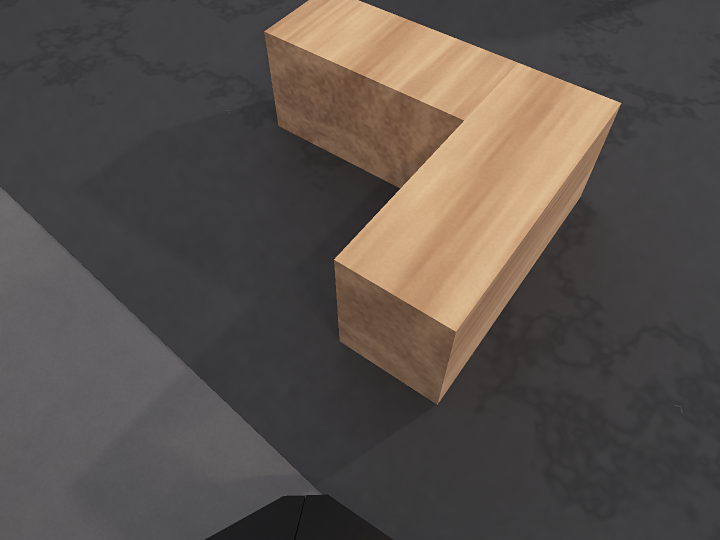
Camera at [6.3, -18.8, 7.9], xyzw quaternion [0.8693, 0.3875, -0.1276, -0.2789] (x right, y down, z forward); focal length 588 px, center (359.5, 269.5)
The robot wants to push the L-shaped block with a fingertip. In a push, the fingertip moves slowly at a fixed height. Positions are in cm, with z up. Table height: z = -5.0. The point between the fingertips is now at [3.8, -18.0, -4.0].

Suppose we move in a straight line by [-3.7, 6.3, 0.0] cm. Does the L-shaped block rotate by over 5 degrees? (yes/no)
no

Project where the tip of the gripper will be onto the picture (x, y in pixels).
[408, 242]

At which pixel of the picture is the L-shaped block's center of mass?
[434, 161]
